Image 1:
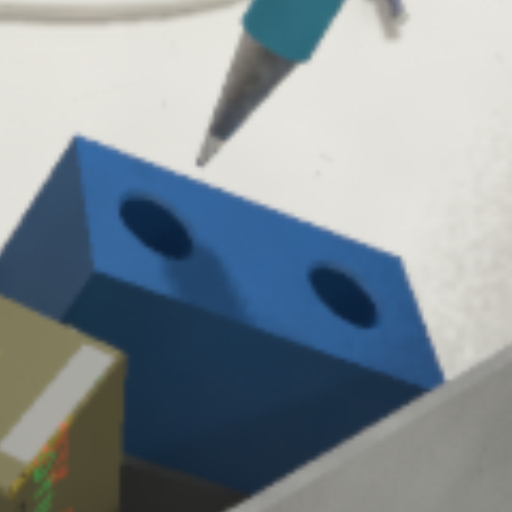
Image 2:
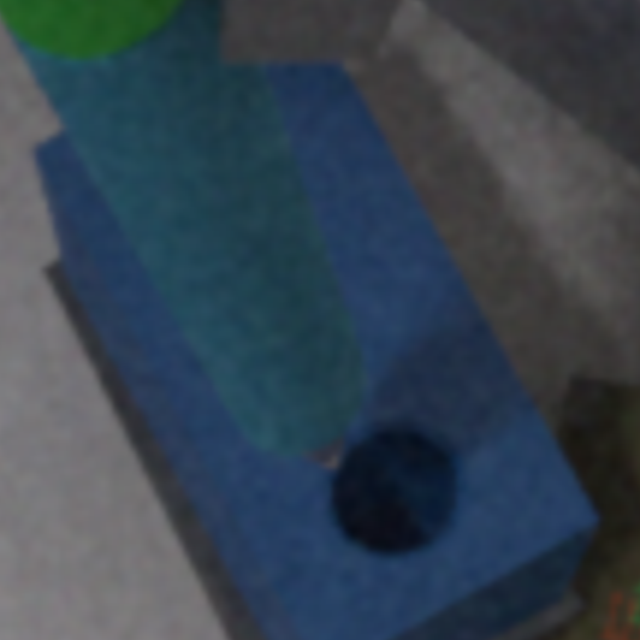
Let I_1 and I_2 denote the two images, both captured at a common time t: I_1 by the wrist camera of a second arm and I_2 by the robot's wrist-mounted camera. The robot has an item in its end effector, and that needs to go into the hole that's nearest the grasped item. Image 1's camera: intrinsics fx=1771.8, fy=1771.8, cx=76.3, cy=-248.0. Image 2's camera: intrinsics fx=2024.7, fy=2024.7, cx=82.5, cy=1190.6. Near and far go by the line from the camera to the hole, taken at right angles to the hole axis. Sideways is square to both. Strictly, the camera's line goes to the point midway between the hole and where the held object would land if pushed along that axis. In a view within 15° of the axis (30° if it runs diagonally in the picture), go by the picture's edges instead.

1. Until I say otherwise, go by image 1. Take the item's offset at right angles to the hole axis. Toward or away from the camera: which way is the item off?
Away from the camera

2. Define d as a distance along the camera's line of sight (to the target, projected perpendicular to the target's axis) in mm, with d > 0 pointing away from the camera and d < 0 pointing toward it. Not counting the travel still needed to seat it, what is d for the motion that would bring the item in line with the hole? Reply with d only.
-7

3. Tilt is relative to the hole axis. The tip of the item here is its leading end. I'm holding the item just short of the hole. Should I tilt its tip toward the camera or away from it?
Away from the camera.

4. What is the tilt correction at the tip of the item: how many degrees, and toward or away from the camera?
8° away from the camera

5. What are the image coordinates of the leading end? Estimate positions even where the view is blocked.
x=199, y=165

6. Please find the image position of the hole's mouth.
x=158, y=224

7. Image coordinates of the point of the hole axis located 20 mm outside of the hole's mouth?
x=219, y=133

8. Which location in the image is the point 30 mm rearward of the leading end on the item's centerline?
x=289, y=15

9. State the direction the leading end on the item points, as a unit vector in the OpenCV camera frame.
[-0.47, 0.86, 0.20]

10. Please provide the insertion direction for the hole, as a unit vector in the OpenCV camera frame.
[-0.47, 0.81, 0.35]

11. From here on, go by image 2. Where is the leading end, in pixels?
x=331, y=461

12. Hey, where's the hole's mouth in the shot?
x=395, y=489

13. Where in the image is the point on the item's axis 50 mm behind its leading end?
x=251, y=285

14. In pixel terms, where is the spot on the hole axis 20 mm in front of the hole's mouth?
x=404, y=422

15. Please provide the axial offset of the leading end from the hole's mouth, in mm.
9 mm

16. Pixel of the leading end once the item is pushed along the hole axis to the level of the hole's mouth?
x=330, y=490

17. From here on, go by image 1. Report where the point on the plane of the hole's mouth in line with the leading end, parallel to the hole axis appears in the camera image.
x=171, y=206

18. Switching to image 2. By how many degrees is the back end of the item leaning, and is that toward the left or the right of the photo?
8°, toward the left.

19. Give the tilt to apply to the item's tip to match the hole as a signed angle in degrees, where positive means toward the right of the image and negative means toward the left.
-8°
